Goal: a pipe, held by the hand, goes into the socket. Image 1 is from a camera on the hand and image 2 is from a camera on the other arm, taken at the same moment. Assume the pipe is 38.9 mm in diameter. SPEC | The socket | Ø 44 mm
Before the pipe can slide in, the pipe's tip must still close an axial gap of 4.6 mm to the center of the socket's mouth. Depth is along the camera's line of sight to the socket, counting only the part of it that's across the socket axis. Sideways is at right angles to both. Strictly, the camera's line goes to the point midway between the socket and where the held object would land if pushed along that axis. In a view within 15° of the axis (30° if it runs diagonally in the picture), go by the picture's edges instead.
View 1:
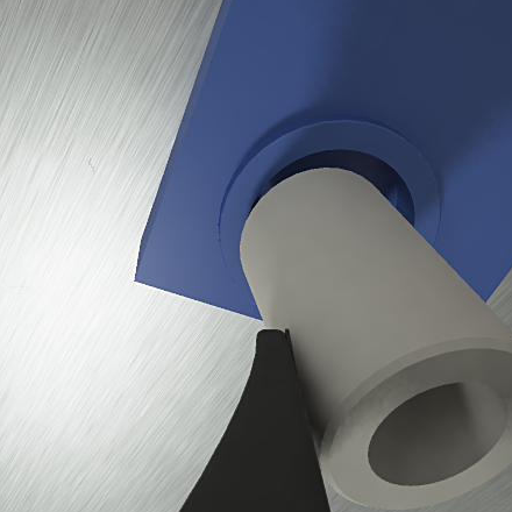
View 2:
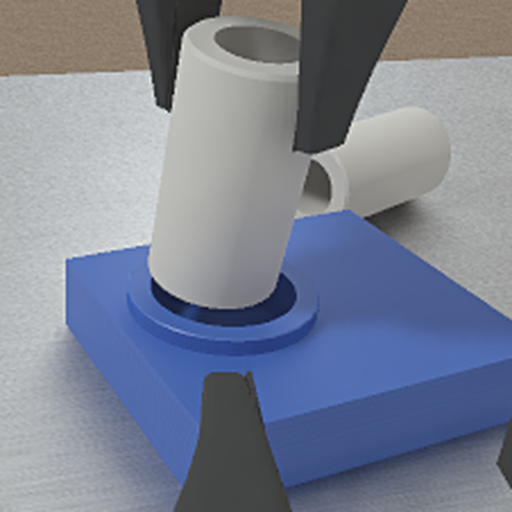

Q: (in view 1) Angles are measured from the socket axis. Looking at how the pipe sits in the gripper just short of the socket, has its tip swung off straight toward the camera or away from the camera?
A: Its tip has swung 4° toward the camera.

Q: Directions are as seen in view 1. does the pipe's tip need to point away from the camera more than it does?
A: yes

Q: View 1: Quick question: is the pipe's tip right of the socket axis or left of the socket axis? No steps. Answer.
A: Left

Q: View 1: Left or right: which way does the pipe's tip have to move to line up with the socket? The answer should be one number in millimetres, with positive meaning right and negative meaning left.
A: 4.2

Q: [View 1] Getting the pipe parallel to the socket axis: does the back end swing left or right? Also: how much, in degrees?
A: Left, 6 deg
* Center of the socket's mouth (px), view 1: (329,233)
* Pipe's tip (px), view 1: (315,242)
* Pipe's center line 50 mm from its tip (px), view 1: (393,366)
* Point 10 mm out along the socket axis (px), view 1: (337,251)
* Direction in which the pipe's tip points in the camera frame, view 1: [-0.17, -0.59, 0.79]
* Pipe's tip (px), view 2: (212,269)
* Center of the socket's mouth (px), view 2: (223,287)
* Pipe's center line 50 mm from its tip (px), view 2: (246,112)
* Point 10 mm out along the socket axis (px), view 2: (226,258)
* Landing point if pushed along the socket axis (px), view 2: (211,282)
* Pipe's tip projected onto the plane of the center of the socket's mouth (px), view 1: (312,234)

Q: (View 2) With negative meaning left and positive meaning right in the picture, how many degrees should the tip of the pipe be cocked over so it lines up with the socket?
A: 5°

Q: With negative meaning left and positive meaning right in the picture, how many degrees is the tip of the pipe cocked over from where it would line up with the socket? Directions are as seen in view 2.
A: -5°

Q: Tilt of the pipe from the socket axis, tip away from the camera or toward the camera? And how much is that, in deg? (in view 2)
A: Away, 6 deg
